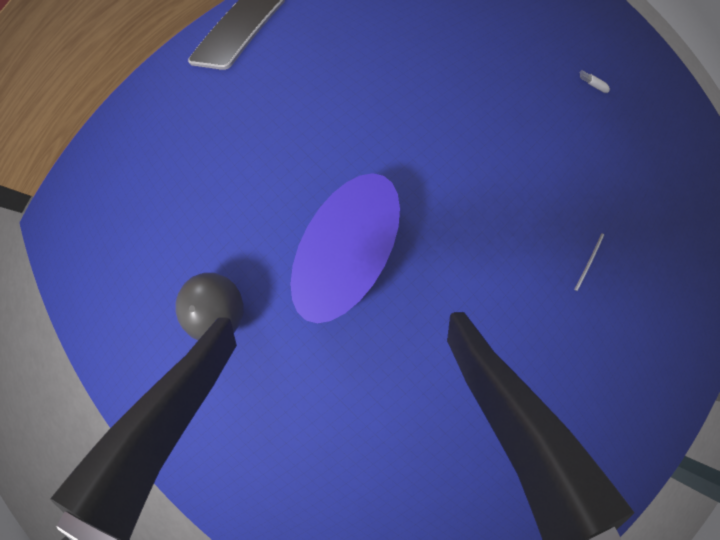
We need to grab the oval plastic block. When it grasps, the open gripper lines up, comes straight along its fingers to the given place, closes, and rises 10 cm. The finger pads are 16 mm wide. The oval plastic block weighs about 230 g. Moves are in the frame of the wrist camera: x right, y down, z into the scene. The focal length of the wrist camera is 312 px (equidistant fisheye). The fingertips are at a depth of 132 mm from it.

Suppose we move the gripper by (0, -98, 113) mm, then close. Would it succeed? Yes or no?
No

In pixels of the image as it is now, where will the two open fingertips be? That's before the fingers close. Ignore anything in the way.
(289, 185) and (407, 180)

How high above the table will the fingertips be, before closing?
30 mm
